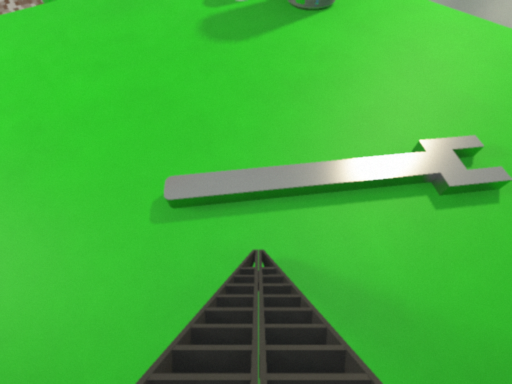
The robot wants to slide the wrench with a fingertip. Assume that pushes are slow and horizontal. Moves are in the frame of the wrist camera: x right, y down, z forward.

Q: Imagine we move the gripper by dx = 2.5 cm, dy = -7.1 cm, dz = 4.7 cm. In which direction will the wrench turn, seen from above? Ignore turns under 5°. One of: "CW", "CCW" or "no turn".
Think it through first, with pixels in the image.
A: The push goes from (258, 254) to (290, 144).
In the image, it goes mostly up.
The center of mass is at (347, 174).
The push's line passes left of the center of mass.
Pushing up, left of the center of mass, turns it clockwise.
Answer: CW
